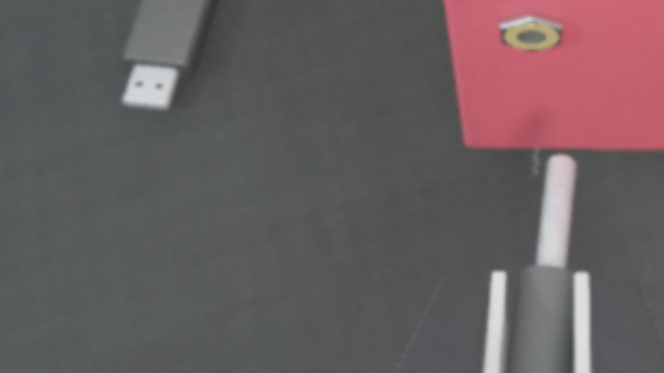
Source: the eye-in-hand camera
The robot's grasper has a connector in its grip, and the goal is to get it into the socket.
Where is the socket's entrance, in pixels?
x=531, y=36
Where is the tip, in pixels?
x=562, y=160
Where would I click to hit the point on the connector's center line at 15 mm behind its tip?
x=551, y=258
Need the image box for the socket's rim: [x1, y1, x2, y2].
[516, 29, 546, 43]
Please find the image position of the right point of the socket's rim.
x=546, y=37
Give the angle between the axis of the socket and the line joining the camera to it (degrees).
62
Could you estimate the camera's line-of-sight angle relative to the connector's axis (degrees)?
58
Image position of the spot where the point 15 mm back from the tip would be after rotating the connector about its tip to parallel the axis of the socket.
x=561, y=267
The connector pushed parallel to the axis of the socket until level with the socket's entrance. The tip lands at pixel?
x=563, y=56
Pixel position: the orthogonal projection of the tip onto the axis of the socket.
x=528, y=142
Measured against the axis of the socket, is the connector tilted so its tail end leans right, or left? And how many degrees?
5 degrees left
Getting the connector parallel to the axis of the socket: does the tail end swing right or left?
right
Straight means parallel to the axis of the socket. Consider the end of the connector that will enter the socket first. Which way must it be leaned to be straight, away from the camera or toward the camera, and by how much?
Toward the camera, 10°
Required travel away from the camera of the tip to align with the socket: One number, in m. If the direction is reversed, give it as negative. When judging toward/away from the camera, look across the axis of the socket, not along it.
-0.0060
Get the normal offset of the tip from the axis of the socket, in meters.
0.0076
